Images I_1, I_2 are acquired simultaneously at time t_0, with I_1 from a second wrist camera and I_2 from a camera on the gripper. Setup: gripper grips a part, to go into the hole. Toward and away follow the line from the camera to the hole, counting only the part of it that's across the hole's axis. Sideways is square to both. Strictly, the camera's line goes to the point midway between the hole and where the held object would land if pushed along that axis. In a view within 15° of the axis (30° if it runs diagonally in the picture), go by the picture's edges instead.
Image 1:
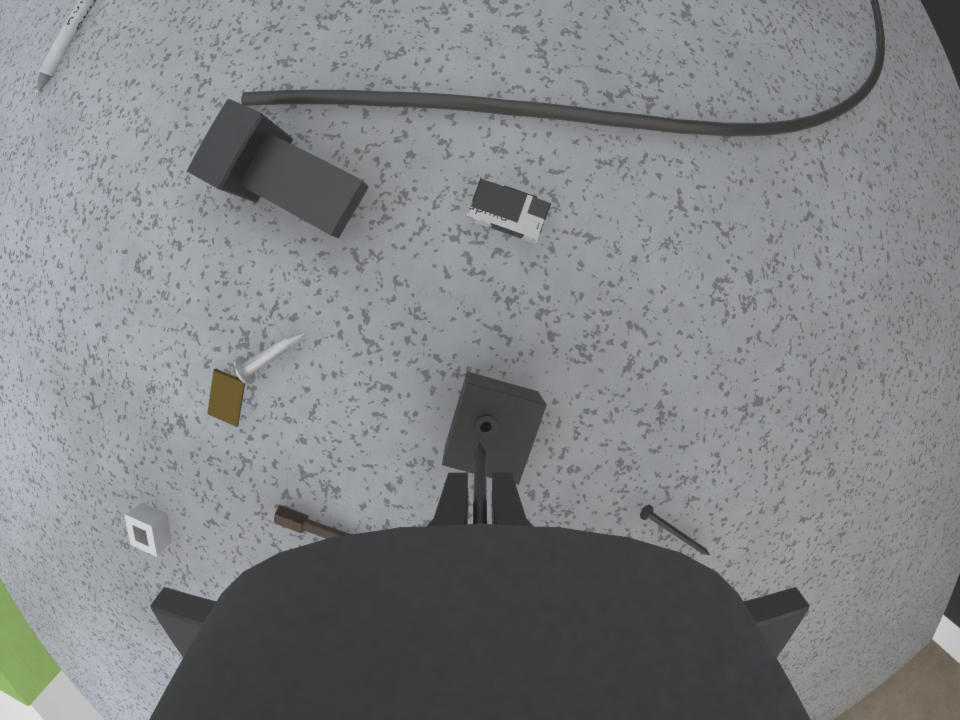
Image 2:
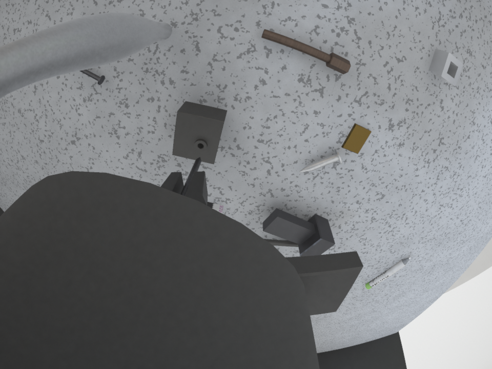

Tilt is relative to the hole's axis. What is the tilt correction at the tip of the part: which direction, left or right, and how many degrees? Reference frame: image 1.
Left, 2°

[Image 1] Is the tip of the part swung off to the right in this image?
Yes.

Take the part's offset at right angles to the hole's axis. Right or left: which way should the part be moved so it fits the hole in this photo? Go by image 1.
right

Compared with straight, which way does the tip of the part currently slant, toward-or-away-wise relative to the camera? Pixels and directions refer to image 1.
Toward the camera

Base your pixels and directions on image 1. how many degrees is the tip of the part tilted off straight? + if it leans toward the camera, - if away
+8°

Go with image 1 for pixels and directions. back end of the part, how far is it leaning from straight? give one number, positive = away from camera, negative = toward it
+8°
